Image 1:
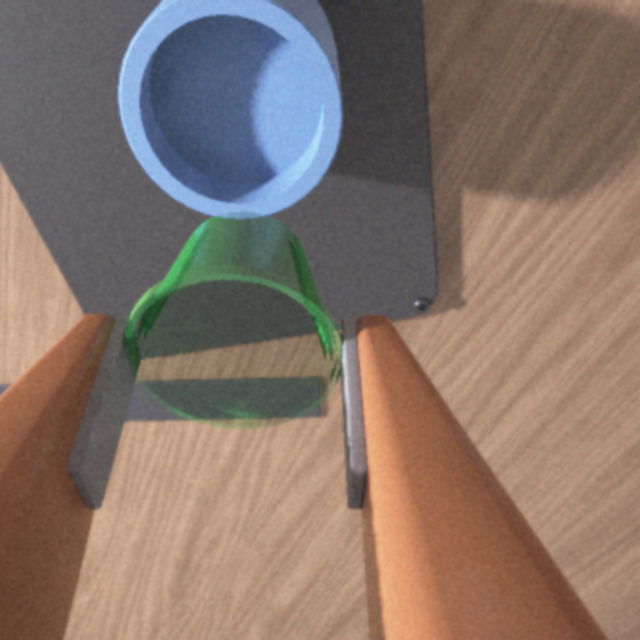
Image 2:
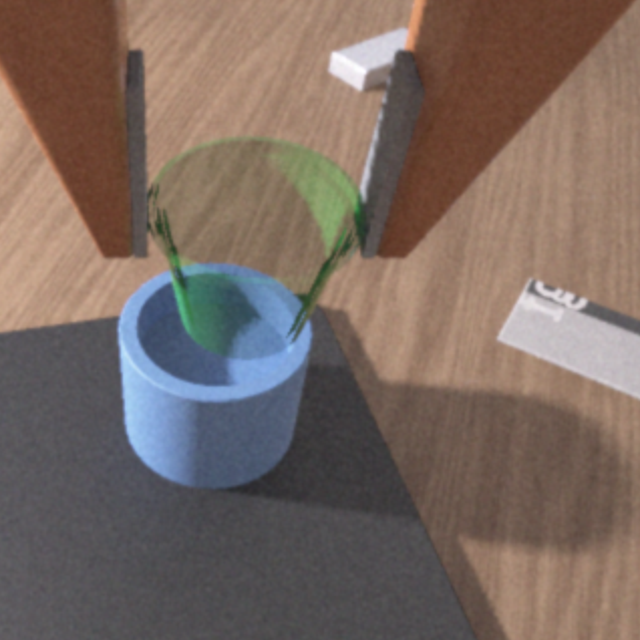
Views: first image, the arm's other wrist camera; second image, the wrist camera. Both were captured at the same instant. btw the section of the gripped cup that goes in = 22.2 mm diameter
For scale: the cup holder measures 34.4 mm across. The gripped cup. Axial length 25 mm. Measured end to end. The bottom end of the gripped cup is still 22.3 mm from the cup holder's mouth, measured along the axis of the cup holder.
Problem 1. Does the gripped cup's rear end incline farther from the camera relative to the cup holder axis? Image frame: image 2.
no

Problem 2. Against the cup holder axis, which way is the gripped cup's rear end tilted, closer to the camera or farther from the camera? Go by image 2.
closer

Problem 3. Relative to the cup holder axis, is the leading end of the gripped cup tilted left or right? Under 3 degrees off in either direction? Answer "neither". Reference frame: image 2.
neither

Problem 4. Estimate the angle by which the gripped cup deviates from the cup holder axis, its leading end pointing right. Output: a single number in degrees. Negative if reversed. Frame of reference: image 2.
-1

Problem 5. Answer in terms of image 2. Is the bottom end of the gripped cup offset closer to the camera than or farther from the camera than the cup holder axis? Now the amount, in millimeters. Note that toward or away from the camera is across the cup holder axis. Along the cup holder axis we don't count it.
17.6 mm closer

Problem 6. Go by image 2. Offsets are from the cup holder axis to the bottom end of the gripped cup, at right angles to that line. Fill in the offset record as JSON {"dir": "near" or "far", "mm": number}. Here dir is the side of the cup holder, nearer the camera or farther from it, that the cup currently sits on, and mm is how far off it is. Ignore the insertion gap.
{"dir": "near", "mm": 17.6}

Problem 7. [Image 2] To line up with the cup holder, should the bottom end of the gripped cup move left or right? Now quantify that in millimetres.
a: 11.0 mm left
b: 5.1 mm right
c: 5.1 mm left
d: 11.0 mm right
c

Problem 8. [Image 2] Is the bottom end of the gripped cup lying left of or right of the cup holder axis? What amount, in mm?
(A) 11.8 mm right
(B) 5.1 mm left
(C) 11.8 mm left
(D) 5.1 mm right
D
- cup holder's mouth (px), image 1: [231, 118]
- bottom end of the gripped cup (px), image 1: [246, 265]
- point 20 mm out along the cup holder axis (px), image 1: [220, 162]
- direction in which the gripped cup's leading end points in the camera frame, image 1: [0.00, -0.73, 0.69]
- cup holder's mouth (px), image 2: [215, 325]
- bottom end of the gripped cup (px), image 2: [243, 310]
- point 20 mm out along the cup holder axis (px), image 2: [220, 254]
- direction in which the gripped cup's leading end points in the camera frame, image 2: [0.00, 0.59, 0.81]
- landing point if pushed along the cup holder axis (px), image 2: [234, 390]
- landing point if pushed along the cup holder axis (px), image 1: [254, 207]
